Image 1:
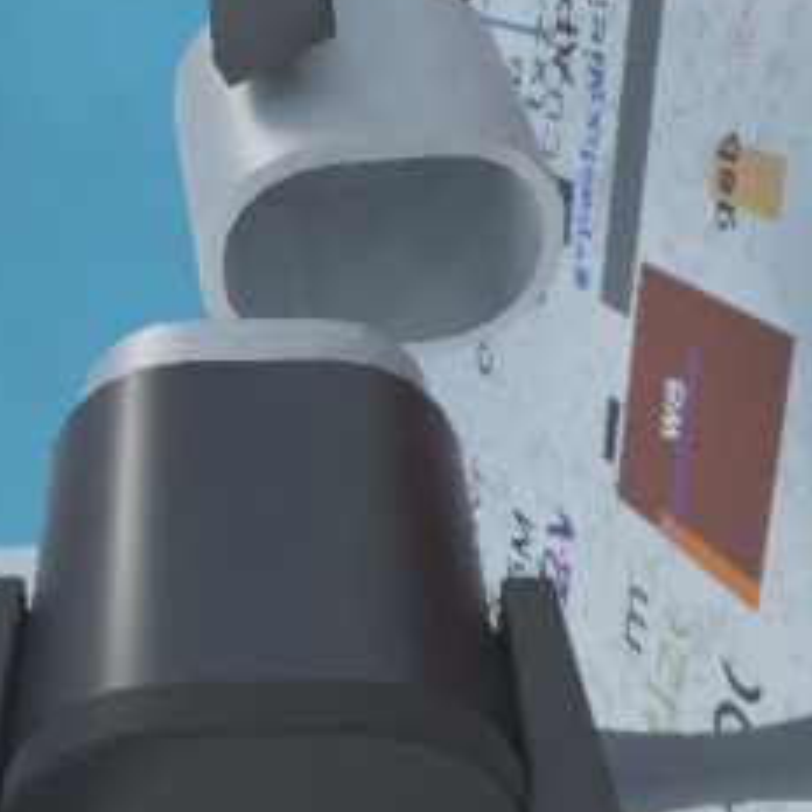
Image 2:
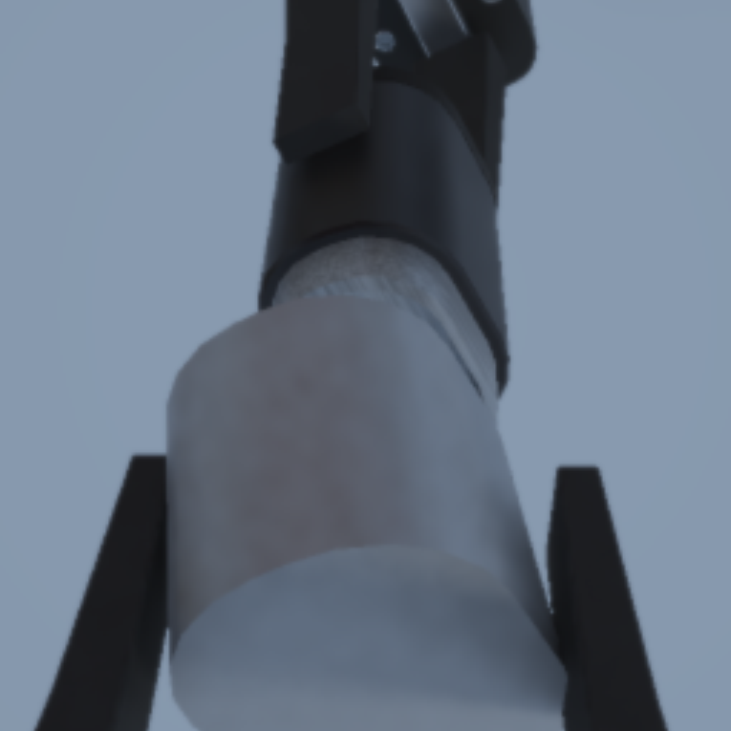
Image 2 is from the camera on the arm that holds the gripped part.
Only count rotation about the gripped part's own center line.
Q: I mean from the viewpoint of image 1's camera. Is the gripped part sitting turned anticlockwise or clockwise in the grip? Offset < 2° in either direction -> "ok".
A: Clockwise

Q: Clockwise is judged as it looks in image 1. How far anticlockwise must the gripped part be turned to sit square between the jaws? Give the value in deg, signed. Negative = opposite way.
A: 27.1

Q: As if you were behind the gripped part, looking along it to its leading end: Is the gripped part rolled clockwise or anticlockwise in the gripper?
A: Anticlockwise
